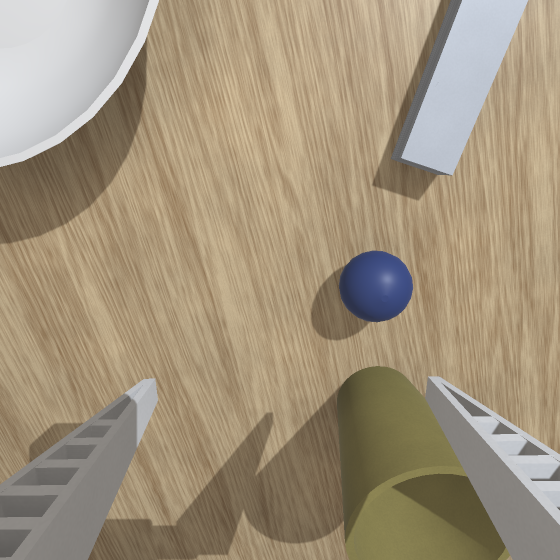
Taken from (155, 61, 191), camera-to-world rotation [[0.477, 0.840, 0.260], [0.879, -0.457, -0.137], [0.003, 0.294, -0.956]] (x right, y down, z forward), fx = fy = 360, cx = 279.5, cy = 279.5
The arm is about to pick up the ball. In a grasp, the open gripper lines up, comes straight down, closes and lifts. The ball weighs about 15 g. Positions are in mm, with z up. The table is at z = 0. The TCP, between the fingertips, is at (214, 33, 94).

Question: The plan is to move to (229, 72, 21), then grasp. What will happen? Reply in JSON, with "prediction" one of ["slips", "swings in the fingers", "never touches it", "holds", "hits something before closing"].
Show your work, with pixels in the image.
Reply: Open fingertips: (284, 295) and (451, 293)
Their height above the table: 21 mm
Way in: clear.
The fingers overlap it by 15 mm from their tips.
Width at the pads: 34 mm
Once gripped, the pads press on it about 10° from head-on.
Weight: about 15 g
Center of mass: (375, 286), 3 mm horizontally from the middle of where it's gripped
The pads can hold that.
Answer: {"prediction": "holds"}
